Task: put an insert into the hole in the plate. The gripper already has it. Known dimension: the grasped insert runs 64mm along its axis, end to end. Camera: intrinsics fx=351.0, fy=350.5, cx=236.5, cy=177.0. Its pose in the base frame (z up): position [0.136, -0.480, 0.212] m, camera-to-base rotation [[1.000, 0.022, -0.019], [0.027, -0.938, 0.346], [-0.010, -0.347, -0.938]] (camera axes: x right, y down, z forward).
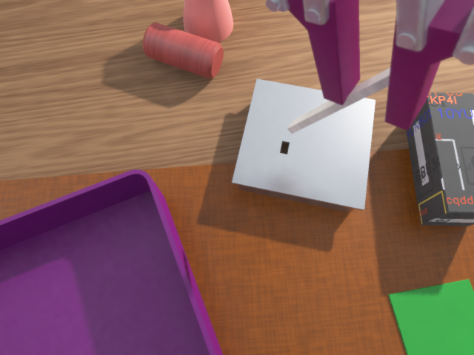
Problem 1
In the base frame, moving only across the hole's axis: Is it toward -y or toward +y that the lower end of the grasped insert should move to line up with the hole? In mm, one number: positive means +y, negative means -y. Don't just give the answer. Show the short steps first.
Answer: Move to the right ≈ -1.0 mm, along [0.96, -0.26, 0.00]
Move away from the viewer ≈ 5.4 mm, along [0.26, 0.96, 0.00]
y: -1.0 × -0.26 + 5.4 × 0.96 = 5.4 mm
Final answer: +5.4
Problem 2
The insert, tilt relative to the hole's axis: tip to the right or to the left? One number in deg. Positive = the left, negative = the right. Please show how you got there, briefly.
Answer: Tip at x=292, y=127
50 mm back along its center line: x=374, y=84
If it were straight, that would be at x=310, y=63
The difference has a component of 68.9 px to the right
At about 2.66 px/mm, that's 68.9 / 2.66 = 25.9 mm
Its top leans asin(25.9 / 50) = 31° that way, so its tip points to the left
Final answer: +31
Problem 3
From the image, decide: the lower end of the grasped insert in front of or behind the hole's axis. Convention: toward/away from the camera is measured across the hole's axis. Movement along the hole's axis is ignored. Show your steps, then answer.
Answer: Tip at x=292, y=127, hole at x=284, y=147
Gap along the axis ≈ 36.3 mm
Pushed straight in, it lands at x=284, y=155
Its miss has a component of 8.1 px toward the viewer
Scale that way ≈ 1.49 px/mm
Offset = 8.1 / 1.49 = 5.4 mm
Final answer: In front
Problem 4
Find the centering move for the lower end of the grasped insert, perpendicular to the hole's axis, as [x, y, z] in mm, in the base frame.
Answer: [0.5, 5.5, 0.0]
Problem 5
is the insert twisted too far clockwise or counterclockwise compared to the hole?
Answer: clockwise
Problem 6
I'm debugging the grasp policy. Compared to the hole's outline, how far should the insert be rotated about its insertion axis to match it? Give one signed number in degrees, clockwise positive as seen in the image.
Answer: -23°
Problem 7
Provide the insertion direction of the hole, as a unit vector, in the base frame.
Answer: [0.00, 0.00, -1.00]
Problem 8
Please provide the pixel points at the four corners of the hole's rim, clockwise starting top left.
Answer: x=282, y=140, x=289, y=142, x=287, y=154, x=279, y=152
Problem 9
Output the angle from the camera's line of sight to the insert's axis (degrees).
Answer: 45
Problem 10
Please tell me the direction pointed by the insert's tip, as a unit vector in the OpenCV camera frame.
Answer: [-0.51, 0.21, 0.84]
